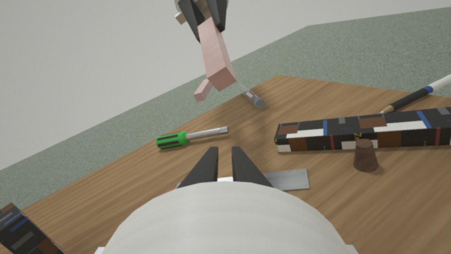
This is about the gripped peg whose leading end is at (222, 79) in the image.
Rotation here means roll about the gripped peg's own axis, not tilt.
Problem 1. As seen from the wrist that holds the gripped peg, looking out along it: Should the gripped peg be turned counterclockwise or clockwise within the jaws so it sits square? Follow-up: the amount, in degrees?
0°
